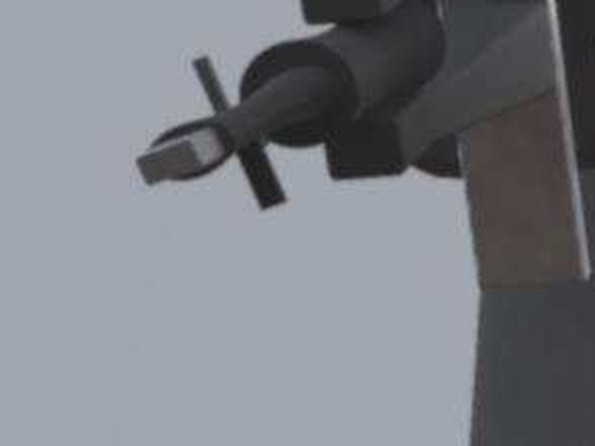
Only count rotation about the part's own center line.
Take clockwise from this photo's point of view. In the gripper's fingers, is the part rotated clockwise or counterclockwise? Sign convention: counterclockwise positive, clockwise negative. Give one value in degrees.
+16
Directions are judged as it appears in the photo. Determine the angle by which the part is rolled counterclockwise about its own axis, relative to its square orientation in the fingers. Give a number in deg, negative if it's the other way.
+16
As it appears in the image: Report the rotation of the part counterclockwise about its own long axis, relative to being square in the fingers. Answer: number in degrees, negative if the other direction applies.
+16
